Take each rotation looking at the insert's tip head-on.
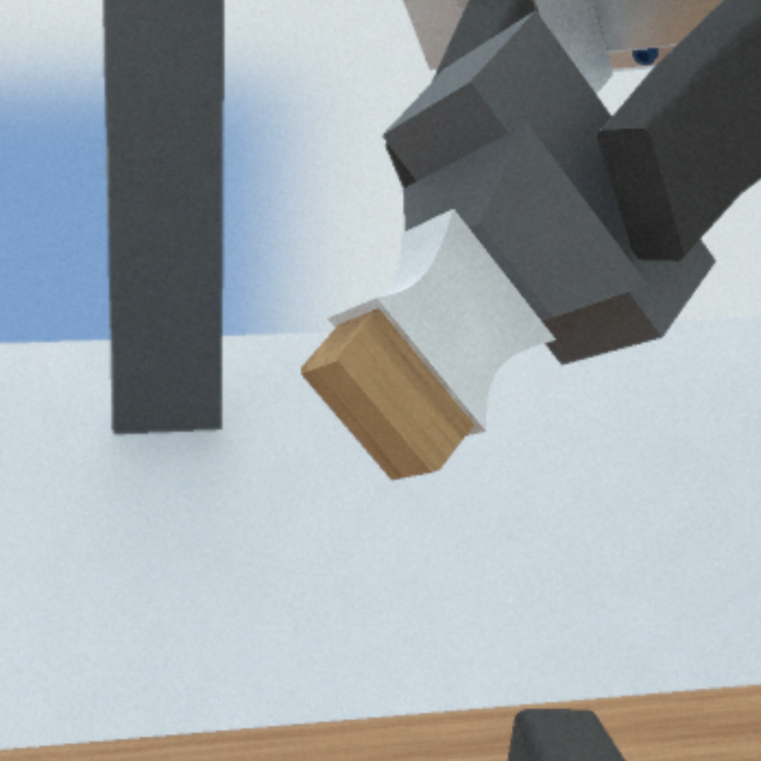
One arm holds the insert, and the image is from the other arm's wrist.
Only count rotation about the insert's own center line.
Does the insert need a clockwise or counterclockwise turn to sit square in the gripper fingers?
clockwise
